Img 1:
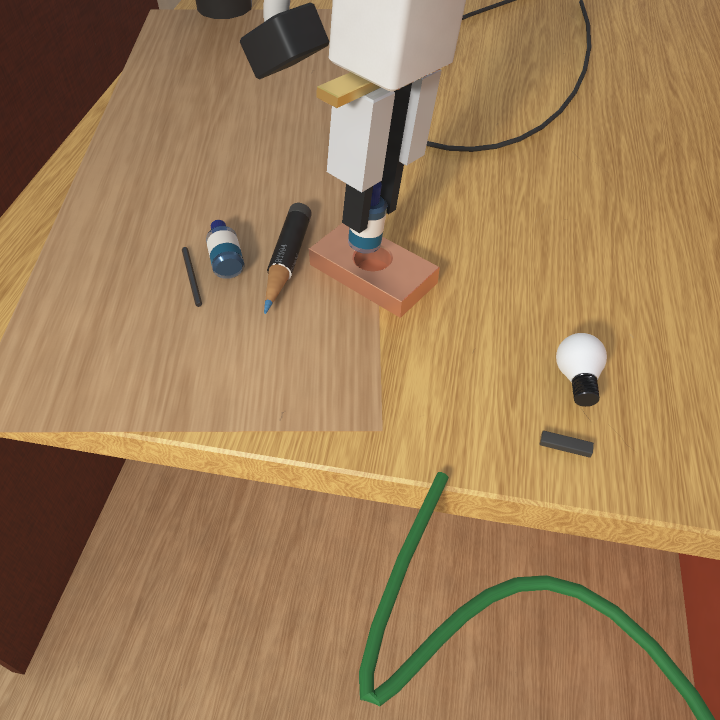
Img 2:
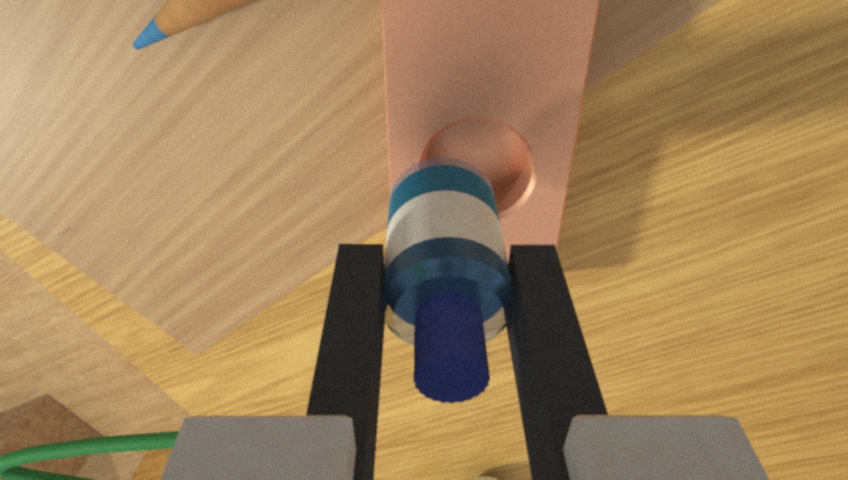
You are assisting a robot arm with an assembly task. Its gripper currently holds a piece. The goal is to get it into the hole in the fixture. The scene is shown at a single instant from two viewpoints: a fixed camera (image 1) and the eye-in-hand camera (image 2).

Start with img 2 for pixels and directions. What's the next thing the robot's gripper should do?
Swing the piece's rear end 6 degrees to the left and 3 degrees toward the viewer, pivoting on its leading end. Shift the piece 7.1 mm to the right and 1.2 mm away from the viewer. Then slide it straight in.
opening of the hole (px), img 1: (372,257)
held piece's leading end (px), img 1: (364,244)
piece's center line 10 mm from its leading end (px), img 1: (365,232)
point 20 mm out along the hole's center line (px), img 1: (373,233)
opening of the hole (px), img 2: (477,173)
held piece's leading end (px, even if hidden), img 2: (441,198)
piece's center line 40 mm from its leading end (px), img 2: (450,348)
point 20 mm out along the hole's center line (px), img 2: (475,220)
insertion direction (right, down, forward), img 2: [0.09, -0.58, 0.81]
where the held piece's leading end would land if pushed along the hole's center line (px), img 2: (446,166)
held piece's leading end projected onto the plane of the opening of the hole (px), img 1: (364,261)
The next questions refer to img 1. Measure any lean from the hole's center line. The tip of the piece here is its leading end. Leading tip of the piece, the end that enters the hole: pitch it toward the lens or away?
Away
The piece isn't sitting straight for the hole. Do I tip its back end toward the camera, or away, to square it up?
Toward
